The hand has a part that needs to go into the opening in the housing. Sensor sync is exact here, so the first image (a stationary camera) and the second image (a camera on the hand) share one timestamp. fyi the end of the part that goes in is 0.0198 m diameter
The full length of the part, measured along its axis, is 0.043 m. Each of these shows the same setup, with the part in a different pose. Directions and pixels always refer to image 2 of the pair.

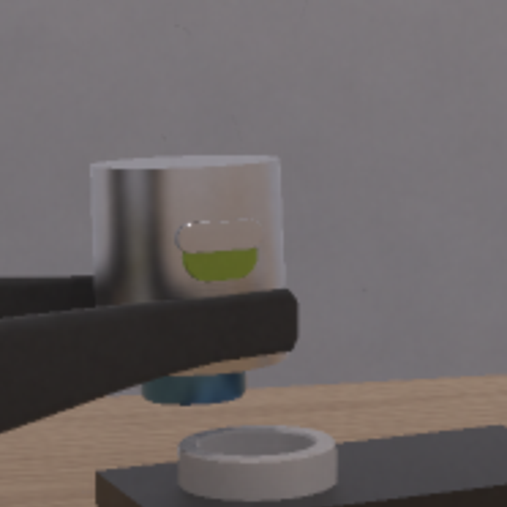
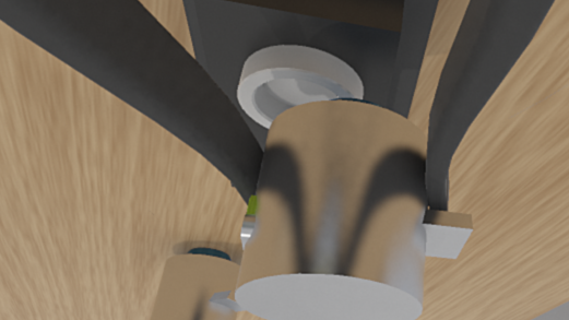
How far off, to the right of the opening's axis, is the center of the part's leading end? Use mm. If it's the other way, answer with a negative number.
12.8
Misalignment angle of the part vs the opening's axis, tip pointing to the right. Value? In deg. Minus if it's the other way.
0
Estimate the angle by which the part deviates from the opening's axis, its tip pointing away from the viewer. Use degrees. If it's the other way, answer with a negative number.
0
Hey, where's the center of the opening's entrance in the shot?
(299, 107)
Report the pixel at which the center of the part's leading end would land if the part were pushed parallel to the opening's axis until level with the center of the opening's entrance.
(357, 98)

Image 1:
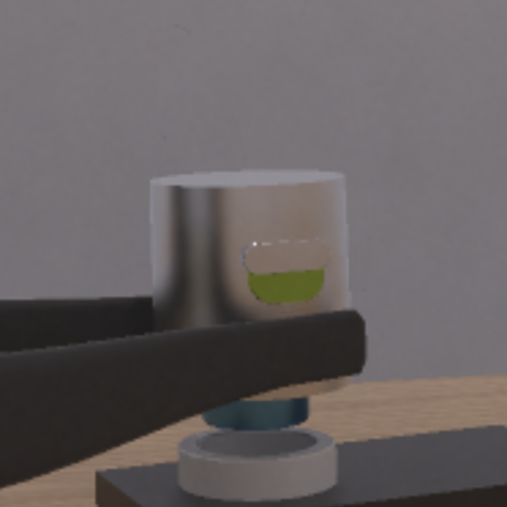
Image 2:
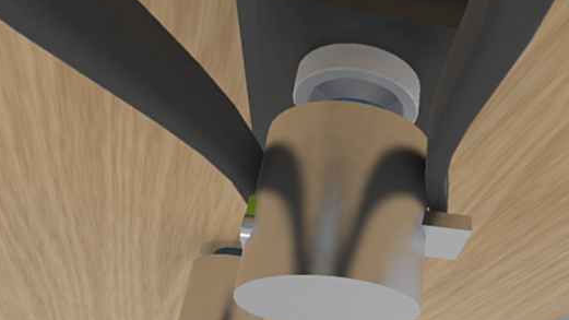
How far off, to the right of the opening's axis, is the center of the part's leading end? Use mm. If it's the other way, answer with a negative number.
0.2
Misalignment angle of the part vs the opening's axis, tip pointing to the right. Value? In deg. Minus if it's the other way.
0
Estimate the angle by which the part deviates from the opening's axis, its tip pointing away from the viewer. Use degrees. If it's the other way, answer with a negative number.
0
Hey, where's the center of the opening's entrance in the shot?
(356, 107)
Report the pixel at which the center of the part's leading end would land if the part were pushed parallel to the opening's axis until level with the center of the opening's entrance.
(357, 108)

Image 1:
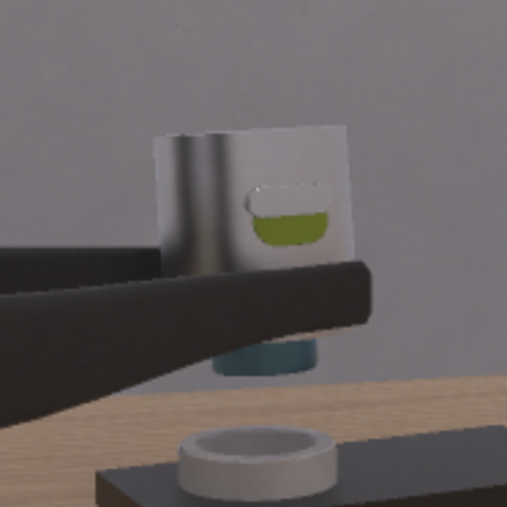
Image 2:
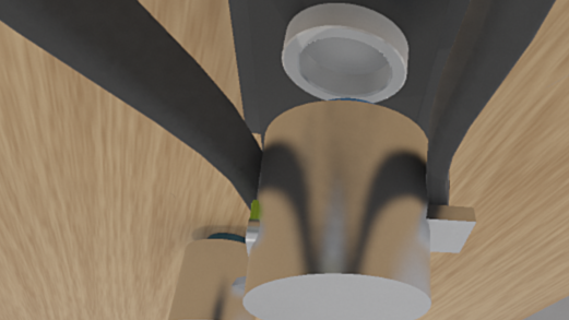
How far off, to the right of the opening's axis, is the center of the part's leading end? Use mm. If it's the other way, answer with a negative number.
2.6
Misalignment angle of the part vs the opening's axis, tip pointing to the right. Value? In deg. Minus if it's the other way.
-3
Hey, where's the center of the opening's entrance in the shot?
(345, 69)
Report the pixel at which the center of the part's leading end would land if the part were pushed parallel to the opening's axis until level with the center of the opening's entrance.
(355, 79)

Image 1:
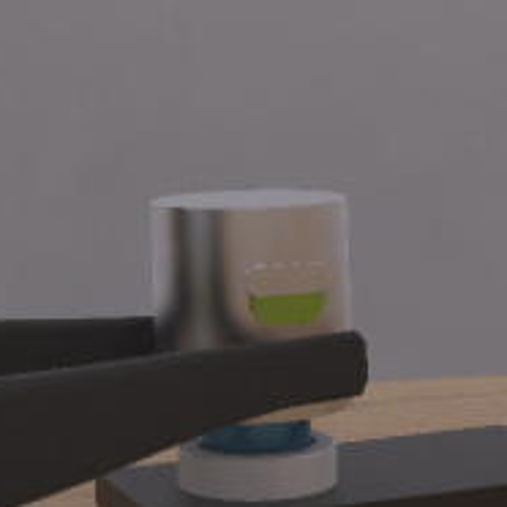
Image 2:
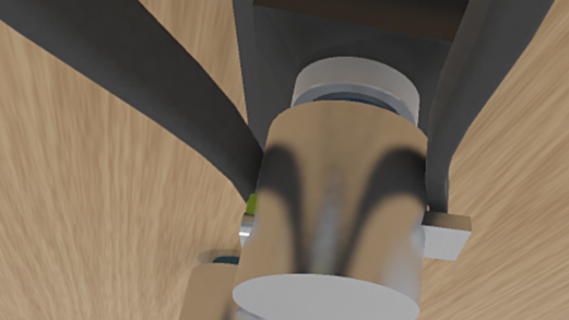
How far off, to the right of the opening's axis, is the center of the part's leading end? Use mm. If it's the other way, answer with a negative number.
0.3
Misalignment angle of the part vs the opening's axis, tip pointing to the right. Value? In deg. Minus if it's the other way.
0
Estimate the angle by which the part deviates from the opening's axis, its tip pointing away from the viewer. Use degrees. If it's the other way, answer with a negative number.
0
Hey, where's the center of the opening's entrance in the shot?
(354, 121)
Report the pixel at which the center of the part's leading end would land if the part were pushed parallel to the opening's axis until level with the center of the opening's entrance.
(355, 121)

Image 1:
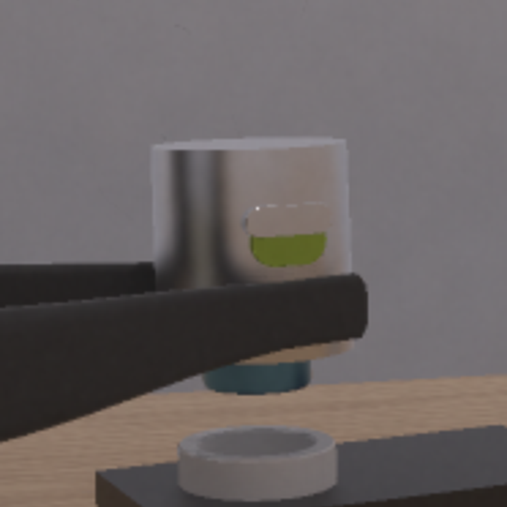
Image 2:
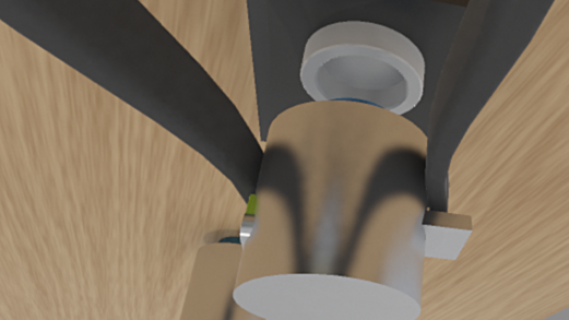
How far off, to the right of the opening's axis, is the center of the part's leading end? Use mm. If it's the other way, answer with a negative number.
-0.4
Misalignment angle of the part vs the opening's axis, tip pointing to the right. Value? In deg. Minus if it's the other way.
0
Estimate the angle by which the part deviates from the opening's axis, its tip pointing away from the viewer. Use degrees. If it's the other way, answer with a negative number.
0
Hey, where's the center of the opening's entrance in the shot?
(362, 85)
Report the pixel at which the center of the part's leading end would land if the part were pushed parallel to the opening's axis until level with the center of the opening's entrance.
(360, 86)
